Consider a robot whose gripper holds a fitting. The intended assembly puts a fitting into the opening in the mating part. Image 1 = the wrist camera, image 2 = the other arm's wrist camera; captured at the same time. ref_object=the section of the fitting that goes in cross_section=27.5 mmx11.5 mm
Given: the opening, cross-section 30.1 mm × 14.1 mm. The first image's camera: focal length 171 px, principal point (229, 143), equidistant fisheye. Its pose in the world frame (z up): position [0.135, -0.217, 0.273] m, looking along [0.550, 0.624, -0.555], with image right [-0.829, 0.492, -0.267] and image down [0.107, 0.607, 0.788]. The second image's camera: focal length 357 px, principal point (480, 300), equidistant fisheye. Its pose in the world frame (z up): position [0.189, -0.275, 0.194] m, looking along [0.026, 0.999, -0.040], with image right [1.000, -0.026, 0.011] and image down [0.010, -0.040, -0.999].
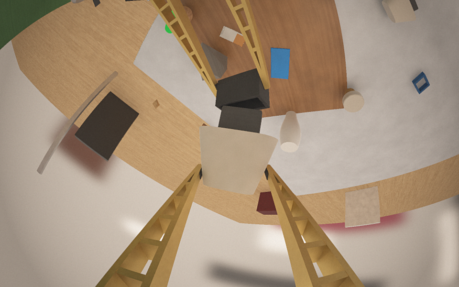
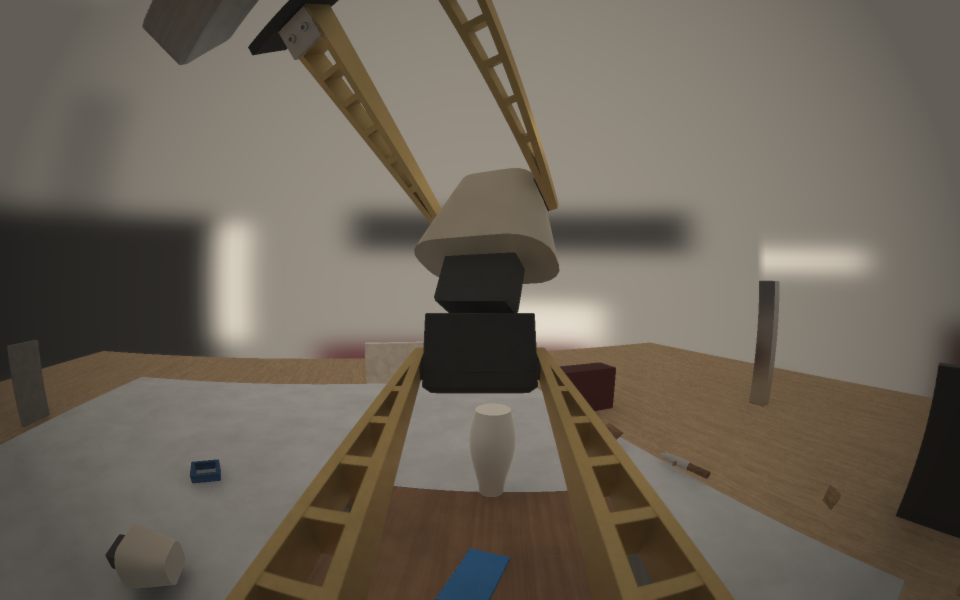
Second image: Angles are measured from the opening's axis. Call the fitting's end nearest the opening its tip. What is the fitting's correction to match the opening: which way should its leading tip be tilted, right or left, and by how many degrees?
Right, 11 degrees
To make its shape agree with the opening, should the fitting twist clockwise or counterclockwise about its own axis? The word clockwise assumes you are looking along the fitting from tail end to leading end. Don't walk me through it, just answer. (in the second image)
counterclockwise
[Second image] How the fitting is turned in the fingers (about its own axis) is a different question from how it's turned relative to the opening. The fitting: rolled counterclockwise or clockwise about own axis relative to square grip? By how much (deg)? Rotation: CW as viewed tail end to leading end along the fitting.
counterclockwise, 9 deg
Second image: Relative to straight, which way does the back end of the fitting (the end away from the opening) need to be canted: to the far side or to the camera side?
Camera side
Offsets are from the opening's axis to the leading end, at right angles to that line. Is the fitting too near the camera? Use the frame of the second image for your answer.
Yes
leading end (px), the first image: (242, 110)
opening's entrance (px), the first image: (242, 107)
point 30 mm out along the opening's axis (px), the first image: (240, 146)
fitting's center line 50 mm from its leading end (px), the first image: (229, 181)
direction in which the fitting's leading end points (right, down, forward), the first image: [0.19, -0.97, 0.12]
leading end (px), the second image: (474, 307)
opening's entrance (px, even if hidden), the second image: (480, 321)
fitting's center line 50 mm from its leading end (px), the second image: (498, 196)
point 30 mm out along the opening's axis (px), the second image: (480, 244)
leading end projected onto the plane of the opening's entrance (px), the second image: (474, 319)
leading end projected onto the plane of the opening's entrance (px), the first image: (243, 105)
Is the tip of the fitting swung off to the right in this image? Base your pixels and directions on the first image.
Yes.
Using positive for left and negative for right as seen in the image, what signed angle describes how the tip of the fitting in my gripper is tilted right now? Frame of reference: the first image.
-8°
